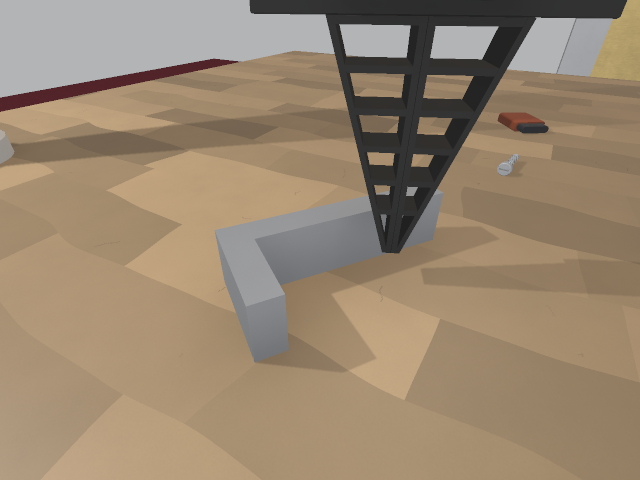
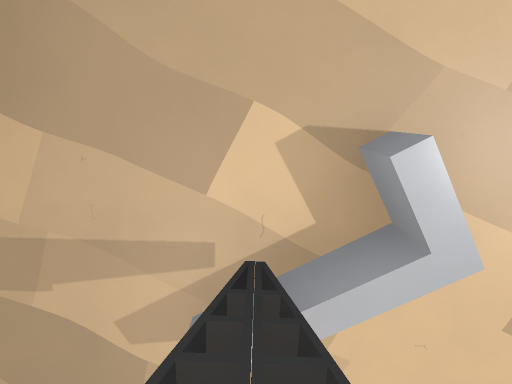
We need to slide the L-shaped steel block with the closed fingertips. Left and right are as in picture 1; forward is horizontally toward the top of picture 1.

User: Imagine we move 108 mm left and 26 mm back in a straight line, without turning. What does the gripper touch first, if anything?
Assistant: The L-shaped steel block
